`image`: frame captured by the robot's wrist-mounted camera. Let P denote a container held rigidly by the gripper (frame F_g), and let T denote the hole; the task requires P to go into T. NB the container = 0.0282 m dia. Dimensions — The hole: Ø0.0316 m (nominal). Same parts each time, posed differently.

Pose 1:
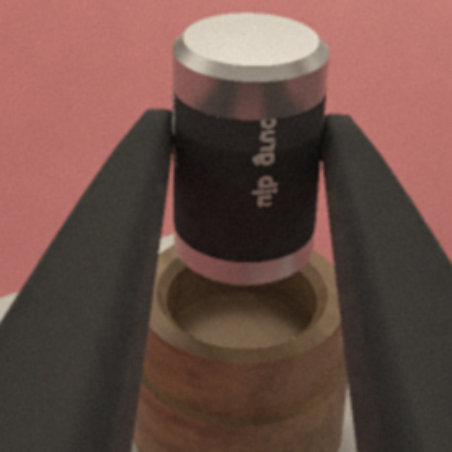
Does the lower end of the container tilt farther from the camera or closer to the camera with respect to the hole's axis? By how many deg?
0.0°

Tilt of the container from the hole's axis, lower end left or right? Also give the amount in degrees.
0.0°

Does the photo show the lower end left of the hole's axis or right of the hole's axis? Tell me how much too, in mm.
0.0 mm

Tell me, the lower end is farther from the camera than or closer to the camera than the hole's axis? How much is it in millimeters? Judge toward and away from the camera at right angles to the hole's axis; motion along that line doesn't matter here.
0.0 mm
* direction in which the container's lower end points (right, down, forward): [-0.03, 0.88, 0.48]

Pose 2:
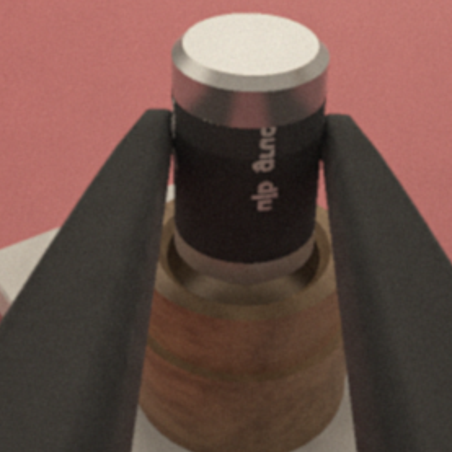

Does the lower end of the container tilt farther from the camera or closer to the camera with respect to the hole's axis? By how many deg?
0.0°

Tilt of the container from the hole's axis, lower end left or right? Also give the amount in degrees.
0.0°

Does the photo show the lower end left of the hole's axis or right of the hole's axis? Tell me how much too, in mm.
right, 0.1 mm

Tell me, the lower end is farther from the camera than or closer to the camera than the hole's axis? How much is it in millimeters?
0.0 mm
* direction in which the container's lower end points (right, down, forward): [-0.02, 0.85, 0.53]

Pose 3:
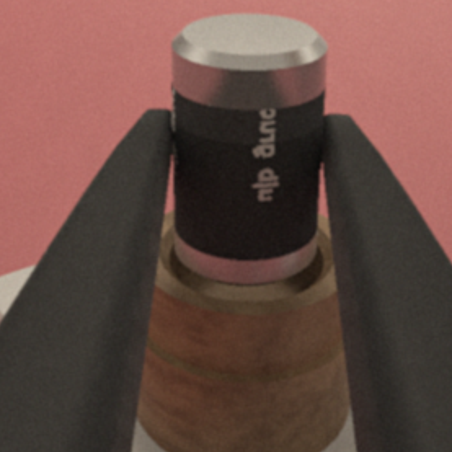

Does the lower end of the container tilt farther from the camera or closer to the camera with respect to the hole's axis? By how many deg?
closer, 1.7°

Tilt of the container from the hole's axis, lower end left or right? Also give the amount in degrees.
right, 0.7°

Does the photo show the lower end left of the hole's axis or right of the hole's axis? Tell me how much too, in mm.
left, 0.3 mm

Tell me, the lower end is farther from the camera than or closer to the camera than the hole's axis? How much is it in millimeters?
closer, 2.3 mm
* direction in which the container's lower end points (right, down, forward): [-0.02, 0.91, 0.40]

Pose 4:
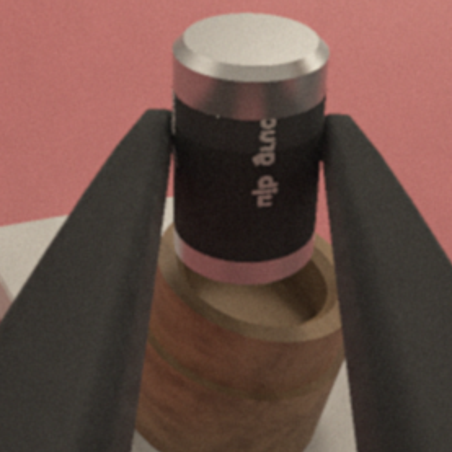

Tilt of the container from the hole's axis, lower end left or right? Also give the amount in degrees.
right, 12.4°

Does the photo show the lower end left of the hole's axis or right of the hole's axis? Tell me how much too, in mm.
left, 4.2 mm

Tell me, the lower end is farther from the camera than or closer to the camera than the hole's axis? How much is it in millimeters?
closer, 5.8 mm
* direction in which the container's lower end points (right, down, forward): [-0.03, 0.88, 0.48]

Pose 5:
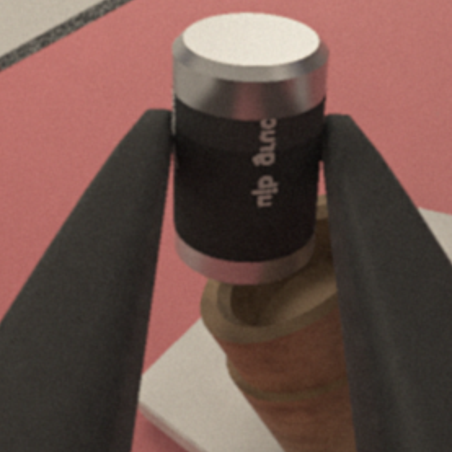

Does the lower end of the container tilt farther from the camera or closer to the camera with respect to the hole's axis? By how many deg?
farther, 12.5°

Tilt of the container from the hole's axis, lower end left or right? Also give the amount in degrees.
left, 29.0°

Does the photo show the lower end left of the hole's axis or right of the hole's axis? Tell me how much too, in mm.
left, 6.7 mm

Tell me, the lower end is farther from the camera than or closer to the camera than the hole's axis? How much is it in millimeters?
farther, 2.9 mm
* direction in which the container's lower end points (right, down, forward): [-0.03, 0.88, 0.48]

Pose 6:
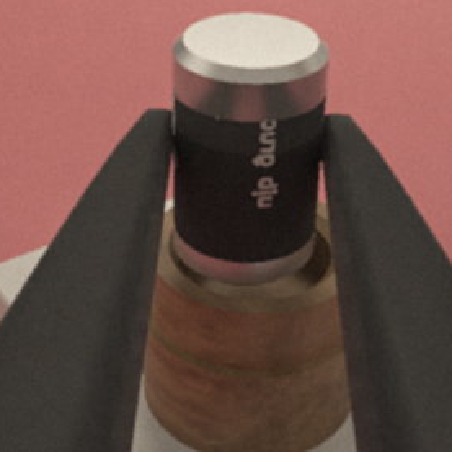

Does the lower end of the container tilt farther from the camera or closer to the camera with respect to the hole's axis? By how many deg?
0.0°

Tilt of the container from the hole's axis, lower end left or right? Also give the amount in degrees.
0.0°

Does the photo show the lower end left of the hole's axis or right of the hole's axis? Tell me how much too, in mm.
left, 2.3 mm

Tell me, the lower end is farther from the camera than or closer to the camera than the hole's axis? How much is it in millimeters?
closer, 1.9 mm
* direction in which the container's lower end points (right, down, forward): [-0.03, 0.87, 0.49]

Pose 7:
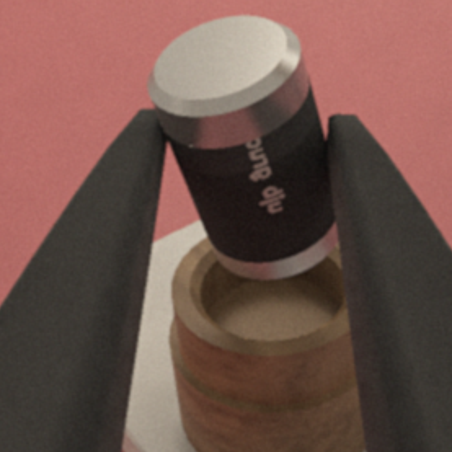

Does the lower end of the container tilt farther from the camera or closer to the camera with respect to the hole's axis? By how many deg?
farther, 7.2°

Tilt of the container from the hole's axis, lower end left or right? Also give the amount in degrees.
right, 11.0°

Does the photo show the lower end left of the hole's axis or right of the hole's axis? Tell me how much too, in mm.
right, 2.3 mm

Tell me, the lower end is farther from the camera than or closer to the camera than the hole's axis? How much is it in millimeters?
0.0 mm
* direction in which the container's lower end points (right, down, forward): [0.26, 0.75, 0.61]

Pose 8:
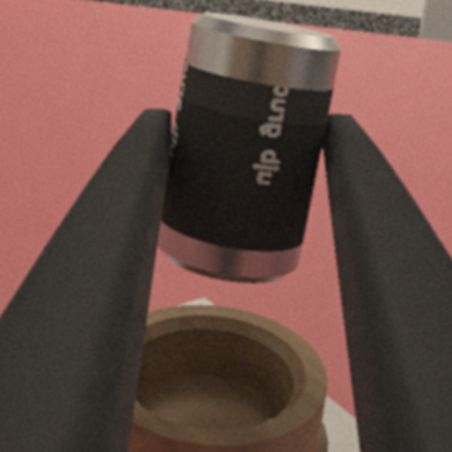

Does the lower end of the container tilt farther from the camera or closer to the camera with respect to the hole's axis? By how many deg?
closer, 9.5°

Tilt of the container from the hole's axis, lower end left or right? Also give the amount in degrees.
left, 4.2°

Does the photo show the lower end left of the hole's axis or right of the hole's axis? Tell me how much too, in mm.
right, 0.5 mm

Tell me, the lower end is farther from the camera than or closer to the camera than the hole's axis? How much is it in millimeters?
farther, 12.7 mm
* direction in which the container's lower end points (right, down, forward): [-0.18, 0.97, 0.18]
